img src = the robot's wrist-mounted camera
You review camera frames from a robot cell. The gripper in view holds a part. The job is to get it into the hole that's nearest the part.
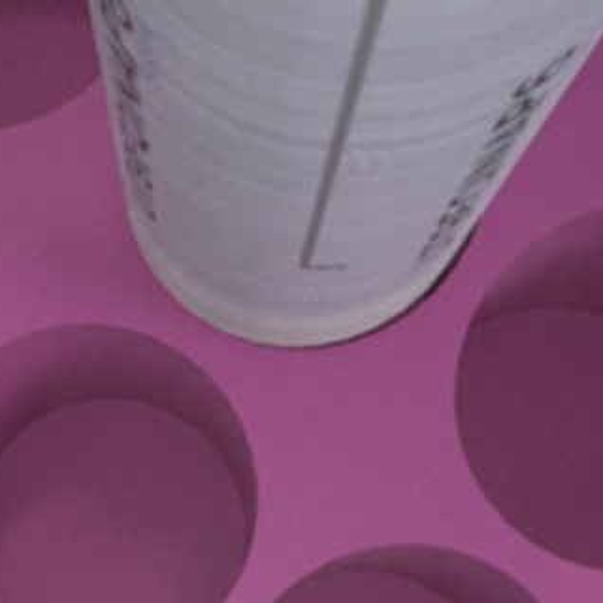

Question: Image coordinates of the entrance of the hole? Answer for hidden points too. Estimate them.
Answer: (306, 165)

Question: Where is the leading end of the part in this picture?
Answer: (299, 166)

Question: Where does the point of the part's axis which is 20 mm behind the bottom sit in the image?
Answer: (312, 101)

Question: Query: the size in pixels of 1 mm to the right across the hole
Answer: 6.0

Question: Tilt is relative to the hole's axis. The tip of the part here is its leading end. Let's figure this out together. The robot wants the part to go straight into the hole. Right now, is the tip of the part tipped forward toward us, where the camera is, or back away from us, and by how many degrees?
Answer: Back away from us, 3 degrees.

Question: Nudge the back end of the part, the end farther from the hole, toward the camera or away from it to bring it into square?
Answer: Away from it

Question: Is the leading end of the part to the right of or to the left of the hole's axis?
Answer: Left

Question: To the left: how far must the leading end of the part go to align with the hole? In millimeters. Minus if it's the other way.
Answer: -1.1

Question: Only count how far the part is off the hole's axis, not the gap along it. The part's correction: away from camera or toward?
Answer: Away from the camera.
